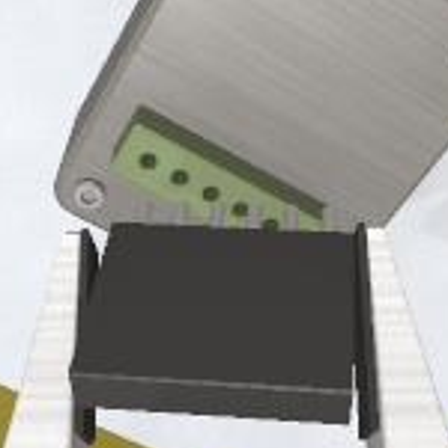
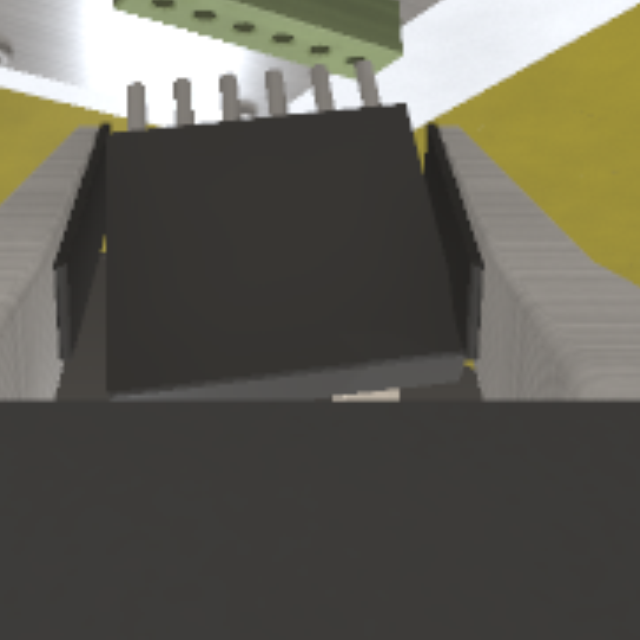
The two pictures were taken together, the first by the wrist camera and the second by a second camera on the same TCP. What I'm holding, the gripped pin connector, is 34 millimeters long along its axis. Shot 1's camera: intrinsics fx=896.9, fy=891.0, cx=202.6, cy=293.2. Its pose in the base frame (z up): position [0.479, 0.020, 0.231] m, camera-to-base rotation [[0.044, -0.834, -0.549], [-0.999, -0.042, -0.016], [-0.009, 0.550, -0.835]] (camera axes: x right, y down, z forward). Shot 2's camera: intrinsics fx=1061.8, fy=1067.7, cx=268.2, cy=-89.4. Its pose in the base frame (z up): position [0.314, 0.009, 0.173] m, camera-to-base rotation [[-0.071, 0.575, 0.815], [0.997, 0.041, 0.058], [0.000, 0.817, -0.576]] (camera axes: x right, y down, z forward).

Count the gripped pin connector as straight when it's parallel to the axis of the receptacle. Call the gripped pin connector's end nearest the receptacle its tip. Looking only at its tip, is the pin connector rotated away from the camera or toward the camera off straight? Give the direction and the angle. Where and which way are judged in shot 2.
Away from the camera, 11.2°
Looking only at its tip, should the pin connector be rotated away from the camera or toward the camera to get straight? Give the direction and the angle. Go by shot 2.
Toward the camera, 11.2°
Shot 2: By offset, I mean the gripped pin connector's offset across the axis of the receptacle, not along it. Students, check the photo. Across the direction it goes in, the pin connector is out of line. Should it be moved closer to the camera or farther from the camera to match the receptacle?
Closer
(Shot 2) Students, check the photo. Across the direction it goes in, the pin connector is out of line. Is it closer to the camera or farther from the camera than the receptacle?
Farther
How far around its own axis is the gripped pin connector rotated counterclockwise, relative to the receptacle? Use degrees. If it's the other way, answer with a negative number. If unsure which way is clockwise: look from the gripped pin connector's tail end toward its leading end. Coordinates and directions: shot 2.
31.9
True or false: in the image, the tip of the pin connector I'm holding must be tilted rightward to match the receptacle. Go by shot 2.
True
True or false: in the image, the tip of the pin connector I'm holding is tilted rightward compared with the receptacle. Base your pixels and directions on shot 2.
False
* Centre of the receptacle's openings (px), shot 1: (226, 203)
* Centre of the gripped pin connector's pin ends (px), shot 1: (236, 207)
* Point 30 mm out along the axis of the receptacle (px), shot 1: (229, 322)
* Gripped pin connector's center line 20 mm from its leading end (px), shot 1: (222, 309)
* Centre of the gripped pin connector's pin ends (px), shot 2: (250, 76)
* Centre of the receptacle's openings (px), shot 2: (263, 34)
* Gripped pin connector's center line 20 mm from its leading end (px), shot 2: (271, 240)
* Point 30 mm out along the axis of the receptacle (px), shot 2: (262, 311)
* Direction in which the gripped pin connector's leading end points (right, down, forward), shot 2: [-0.11, -0.69, 0.72]
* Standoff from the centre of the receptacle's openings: 4.4 mm
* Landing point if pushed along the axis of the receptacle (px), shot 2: (251, 41)
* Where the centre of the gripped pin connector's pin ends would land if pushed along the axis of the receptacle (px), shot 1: (236, 193)
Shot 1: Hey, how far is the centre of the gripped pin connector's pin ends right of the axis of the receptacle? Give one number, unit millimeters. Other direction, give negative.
1.5
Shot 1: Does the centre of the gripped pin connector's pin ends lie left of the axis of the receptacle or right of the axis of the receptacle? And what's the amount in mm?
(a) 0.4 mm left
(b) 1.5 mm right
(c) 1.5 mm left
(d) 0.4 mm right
b
